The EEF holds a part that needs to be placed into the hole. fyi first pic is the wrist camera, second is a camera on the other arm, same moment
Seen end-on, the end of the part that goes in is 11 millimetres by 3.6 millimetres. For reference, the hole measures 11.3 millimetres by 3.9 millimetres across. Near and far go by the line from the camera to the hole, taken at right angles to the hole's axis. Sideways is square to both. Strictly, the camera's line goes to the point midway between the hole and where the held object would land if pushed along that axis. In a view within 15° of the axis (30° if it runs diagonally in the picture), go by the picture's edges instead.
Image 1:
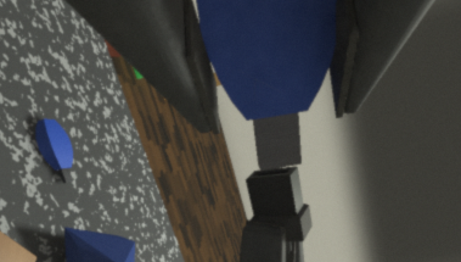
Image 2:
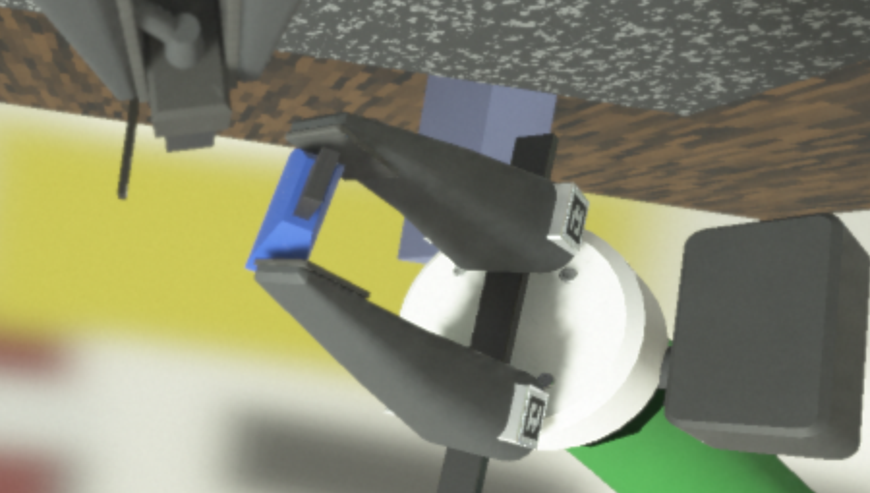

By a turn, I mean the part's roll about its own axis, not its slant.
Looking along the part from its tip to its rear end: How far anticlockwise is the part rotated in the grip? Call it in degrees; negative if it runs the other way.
-7.5
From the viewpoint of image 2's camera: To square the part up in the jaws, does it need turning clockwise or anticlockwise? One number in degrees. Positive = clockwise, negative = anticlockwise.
-7.5
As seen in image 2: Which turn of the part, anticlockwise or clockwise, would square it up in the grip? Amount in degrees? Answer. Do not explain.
Anticlockwise, 7.5°
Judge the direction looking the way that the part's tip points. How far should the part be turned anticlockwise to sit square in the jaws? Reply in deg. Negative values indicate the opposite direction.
-7.5
